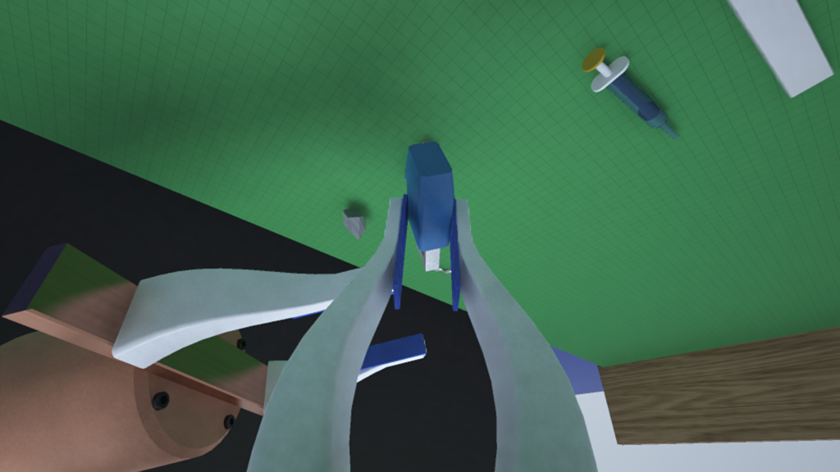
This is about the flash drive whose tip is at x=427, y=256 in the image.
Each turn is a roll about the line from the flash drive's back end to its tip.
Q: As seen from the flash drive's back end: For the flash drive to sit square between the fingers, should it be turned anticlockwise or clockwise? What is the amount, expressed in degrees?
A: clockwise, 16.8 deg
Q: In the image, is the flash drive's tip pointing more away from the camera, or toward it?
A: away
